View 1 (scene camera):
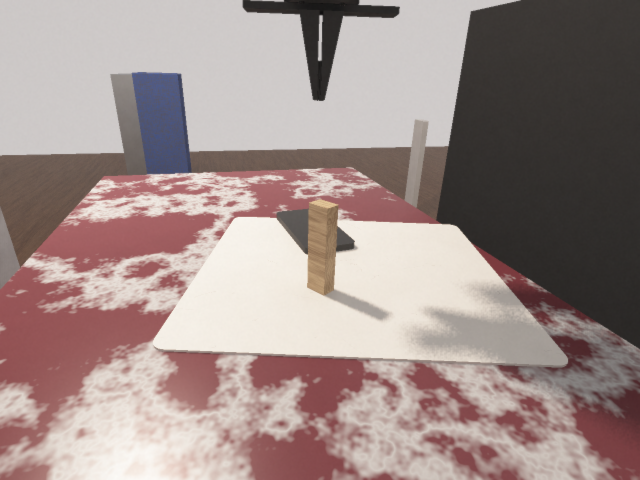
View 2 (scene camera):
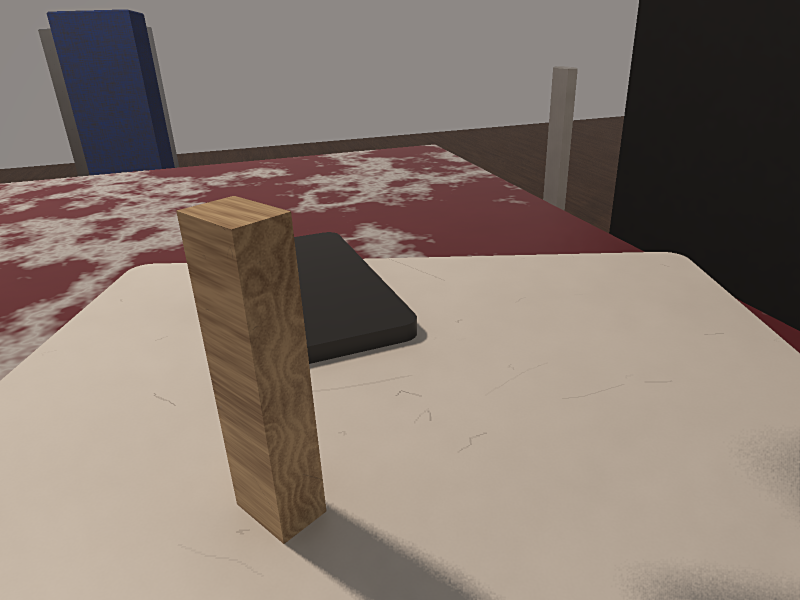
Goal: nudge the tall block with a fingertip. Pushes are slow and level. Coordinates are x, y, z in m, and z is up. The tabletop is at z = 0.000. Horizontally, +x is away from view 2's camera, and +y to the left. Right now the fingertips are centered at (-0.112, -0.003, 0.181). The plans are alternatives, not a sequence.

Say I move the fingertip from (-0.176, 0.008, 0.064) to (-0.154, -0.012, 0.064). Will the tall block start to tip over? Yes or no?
Yes

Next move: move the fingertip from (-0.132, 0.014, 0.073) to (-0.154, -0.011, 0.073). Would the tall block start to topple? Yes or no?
Yes
